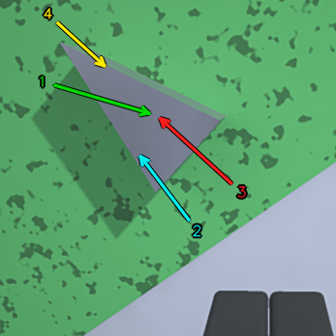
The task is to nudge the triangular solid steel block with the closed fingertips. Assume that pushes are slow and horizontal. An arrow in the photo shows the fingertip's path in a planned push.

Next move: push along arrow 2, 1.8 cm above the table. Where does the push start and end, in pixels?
From (188, 219) to (140, 156)

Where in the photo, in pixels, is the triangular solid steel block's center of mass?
(155, 118)

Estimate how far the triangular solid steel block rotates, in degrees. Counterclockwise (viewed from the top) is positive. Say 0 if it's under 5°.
-29
